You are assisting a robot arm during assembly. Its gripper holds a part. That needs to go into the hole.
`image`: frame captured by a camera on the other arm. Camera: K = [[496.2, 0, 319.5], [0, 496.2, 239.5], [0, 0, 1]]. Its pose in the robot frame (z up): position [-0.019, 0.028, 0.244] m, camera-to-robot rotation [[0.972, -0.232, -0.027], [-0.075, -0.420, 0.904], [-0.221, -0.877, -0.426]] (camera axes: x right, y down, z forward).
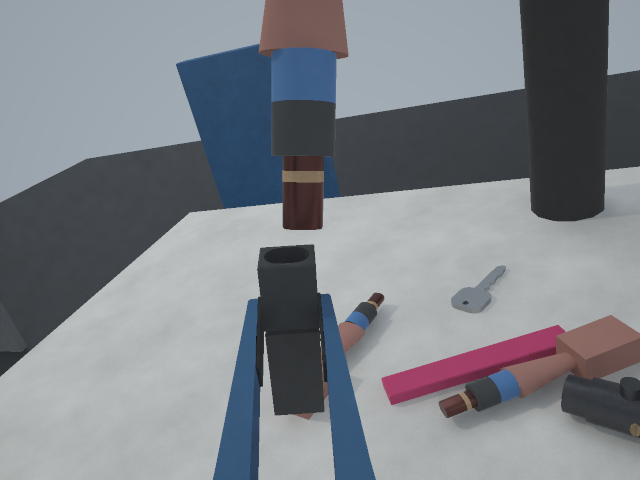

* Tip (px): (302, 228)
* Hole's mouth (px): (286, 255)
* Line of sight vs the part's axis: 82.6°
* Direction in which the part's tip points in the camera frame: [-0.01, 0.99, 0.15]
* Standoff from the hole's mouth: 0.0057 m
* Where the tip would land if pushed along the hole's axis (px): (304, 250)
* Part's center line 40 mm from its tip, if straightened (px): (289, 39)
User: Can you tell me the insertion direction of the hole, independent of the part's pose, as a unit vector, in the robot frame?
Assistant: [-0.17, 0.02, -0.98]
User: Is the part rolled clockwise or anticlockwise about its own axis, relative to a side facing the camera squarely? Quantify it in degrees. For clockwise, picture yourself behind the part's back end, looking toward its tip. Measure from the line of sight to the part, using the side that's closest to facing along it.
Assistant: Anticlockwise, 6.3°
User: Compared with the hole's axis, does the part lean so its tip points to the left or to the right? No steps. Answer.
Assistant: Left
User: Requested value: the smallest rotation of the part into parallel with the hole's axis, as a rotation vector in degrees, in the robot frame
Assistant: [17, -5, -3]
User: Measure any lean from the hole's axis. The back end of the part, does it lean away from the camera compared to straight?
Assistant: Yes
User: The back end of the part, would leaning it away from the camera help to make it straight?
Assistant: No
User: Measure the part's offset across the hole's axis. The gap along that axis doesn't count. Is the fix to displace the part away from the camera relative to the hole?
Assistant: No
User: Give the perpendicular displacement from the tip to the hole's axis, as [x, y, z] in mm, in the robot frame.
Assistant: [-4.1, -1.6, 0.7]
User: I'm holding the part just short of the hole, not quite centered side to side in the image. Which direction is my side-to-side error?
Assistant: Rightward.
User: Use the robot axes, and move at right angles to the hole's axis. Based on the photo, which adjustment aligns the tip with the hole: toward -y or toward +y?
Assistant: -y
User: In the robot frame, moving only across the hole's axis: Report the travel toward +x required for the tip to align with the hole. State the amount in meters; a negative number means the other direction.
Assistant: -0.0041
